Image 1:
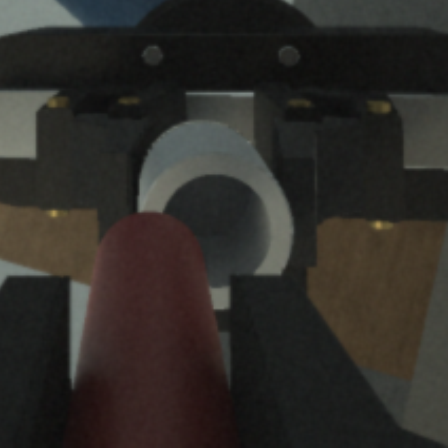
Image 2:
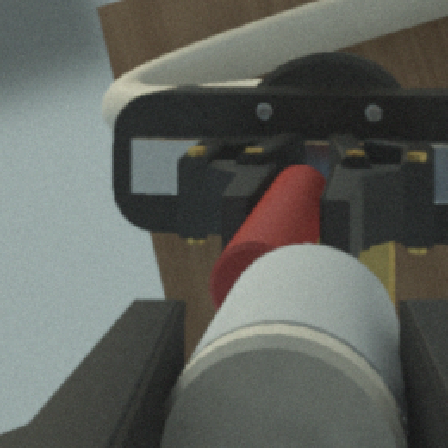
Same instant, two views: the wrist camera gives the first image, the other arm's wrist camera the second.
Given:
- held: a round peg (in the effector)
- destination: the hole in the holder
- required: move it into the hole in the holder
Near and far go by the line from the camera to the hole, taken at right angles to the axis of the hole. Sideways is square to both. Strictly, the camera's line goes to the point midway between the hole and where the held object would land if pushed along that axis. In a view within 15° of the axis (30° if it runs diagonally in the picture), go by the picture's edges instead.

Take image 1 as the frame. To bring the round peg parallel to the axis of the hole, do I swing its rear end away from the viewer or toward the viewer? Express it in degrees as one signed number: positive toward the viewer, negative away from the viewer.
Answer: 1
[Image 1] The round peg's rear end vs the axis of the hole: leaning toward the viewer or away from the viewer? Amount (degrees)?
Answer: 1° away
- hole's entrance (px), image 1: [215, 230]
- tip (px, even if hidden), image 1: [149, 263]
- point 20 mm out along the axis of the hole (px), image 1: [231, 288]
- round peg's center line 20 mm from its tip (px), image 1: [150, 341]
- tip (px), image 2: [253, 290]
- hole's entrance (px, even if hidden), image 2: [310, 332]
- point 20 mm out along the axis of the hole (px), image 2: [323, 274]
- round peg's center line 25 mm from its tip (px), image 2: [280, 236]
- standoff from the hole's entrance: 11.0 mm
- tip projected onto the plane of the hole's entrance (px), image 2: [236, 324]
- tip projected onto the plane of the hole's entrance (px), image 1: [149, 234]
